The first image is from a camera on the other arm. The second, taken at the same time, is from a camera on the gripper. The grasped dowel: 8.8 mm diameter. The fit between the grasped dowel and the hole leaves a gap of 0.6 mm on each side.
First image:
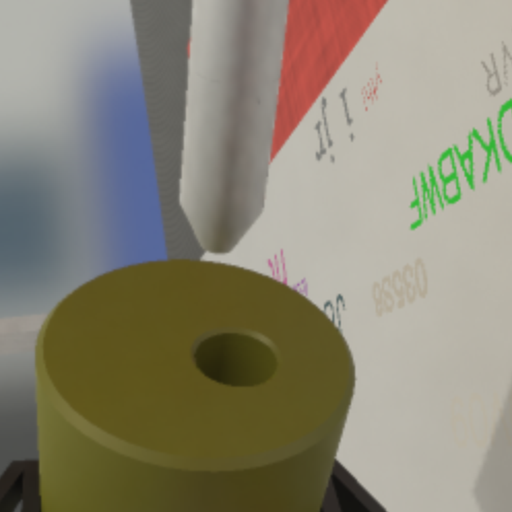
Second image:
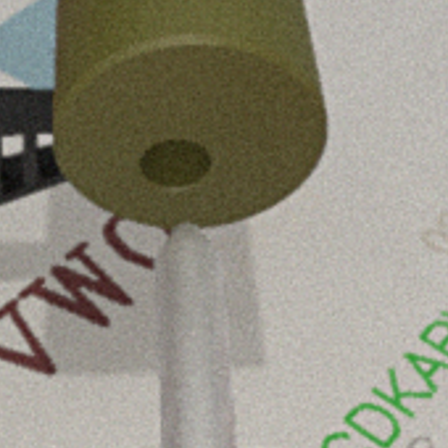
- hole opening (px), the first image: (236, 355)
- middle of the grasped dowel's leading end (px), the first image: (217, 244)
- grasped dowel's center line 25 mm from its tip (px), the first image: (238, 23)
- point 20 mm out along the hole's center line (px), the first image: (257, 210)
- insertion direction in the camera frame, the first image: [0.00, 0.75, 0.66]
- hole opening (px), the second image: (175, 166)
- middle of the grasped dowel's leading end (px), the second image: (186, 231)
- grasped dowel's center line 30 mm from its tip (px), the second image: (198, 431)
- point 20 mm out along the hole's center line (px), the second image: (182, 277)
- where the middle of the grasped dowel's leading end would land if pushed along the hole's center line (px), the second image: (180, 147)
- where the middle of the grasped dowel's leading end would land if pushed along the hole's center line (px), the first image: (204, 353)
